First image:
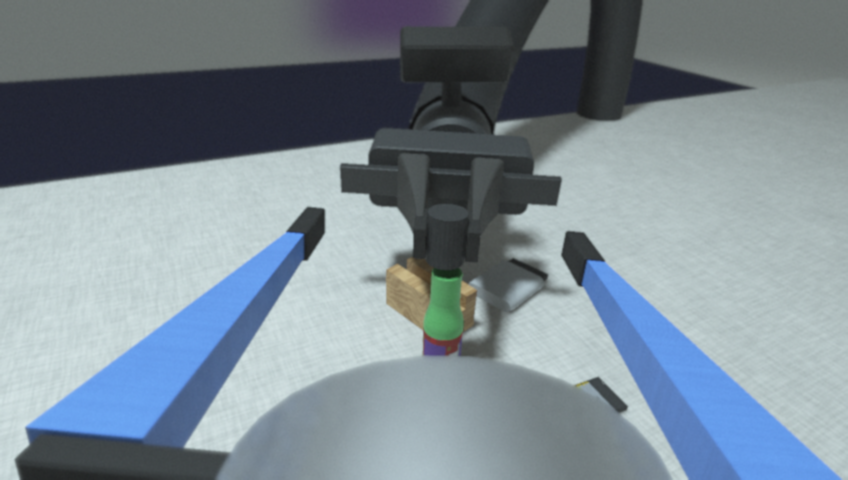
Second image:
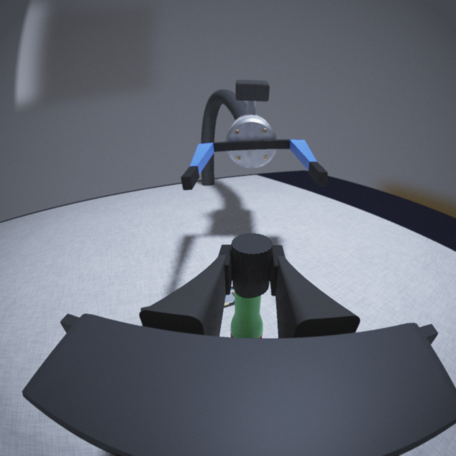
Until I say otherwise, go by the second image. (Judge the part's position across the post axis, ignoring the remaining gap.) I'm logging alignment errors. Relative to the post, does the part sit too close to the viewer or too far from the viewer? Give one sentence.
It sits too close to the viewer.
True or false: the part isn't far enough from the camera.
True
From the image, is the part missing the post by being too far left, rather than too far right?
No
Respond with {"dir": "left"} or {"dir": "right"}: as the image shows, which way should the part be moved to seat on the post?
{"dir": "left"}
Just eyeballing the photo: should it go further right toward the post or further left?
It should go further left.
